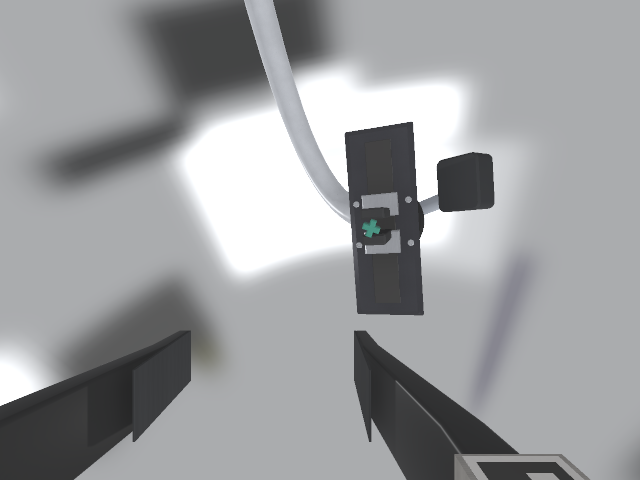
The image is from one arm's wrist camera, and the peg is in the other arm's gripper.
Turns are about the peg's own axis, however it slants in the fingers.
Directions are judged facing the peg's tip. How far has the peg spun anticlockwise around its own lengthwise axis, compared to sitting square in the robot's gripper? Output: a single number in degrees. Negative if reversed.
-23

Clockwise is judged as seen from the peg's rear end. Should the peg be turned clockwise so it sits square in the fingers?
Yes

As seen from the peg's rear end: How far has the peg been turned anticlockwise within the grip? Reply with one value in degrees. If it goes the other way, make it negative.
23

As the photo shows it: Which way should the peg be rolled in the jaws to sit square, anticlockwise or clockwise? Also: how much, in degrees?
Anticlockwise, 23°

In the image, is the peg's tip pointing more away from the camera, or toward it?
Toward
